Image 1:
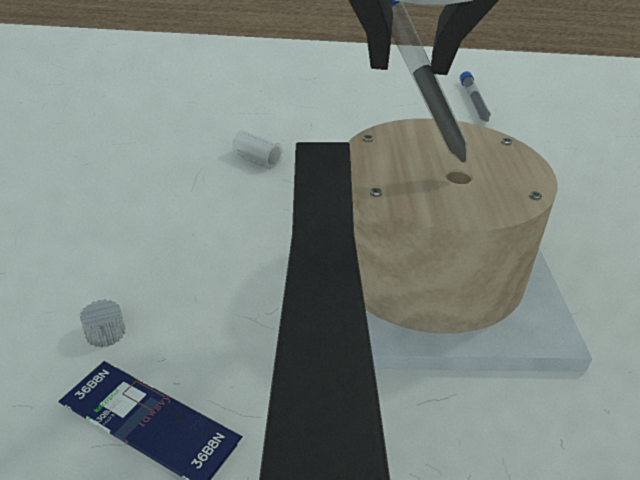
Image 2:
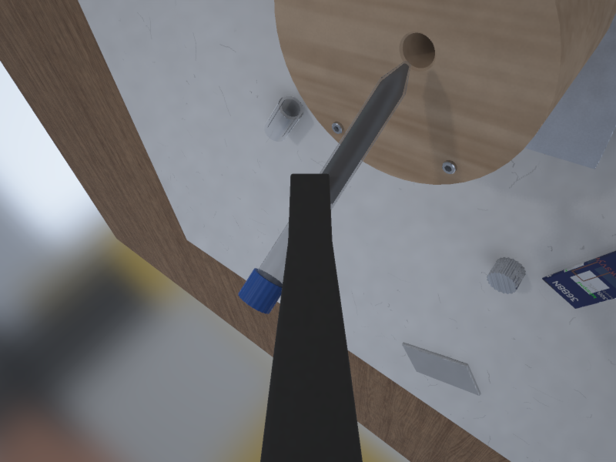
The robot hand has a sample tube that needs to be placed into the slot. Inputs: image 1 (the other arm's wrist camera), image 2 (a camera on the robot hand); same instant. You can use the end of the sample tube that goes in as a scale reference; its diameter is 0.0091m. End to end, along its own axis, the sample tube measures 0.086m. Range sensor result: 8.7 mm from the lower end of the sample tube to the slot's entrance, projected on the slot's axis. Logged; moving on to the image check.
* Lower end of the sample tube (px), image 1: (464, 162)
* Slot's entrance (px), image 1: (458, 176)
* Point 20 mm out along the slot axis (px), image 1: (466, 137)
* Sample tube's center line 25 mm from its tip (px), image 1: (442, 115)
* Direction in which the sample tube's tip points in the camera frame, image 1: [0.49, 0.75, 0.45]
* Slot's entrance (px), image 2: (417, 52)
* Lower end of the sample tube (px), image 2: (407, 63)
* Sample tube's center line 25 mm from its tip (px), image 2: (362, 134)
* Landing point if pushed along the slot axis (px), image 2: (422, 50)
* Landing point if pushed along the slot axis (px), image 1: (461, 178)

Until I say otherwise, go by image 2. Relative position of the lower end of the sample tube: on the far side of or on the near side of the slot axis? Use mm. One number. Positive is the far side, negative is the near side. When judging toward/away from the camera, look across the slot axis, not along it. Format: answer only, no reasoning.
-2

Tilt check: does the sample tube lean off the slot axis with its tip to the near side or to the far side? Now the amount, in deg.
Near side, 28°

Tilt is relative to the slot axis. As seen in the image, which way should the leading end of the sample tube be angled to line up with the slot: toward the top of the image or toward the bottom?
bottom

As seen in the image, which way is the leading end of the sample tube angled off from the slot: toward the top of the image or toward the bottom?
top
